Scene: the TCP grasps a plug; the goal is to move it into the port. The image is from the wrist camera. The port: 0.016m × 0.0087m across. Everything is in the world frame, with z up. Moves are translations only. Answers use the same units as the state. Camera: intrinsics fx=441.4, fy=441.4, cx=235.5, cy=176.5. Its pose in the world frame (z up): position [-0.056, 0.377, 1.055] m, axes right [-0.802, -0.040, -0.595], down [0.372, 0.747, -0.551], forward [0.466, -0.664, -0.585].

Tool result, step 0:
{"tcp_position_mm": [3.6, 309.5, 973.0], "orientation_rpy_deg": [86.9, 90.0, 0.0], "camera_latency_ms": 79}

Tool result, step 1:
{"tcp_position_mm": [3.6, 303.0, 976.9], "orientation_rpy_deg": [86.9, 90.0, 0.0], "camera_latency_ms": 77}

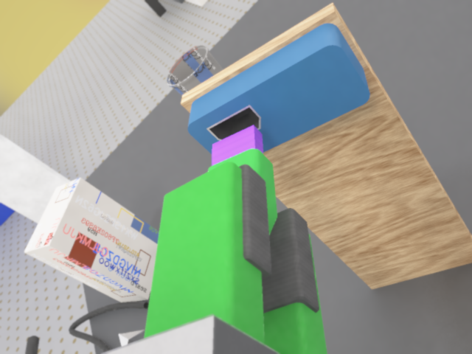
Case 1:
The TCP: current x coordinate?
3.6

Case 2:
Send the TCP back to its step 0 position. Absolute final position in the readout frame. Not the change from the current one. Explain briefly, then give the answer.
Now at [3.6, 303.0, 976.9]
Move by [0.0, 6.5, -3.9]
x: 3.6 + 0.0 = 3.6
y: 303.0 + 6.5 = 309.5
z: 976.9 - 3.9 = 973.0
Answer: [3.6, 309.5, 973.0]

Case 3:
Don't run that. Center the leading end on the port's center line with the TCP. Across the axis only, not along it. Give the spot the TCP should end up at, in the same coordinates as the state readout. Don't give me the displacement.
[3.5, 303.0, 978.9]
